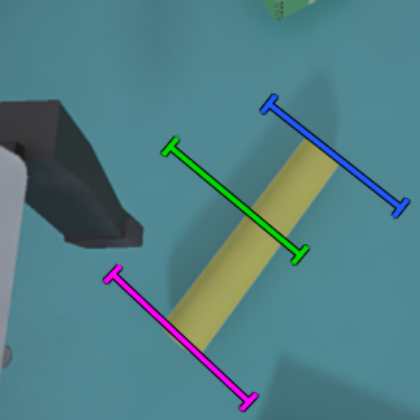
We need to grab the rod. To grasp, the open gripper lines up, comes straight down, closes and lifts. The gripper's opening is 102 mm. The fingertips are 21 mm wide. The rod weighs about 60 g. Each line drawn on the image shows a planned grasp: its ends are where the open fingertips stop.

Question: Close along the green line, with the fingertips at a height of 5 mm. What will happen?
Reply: It's held firmly, and lifts cleanly.
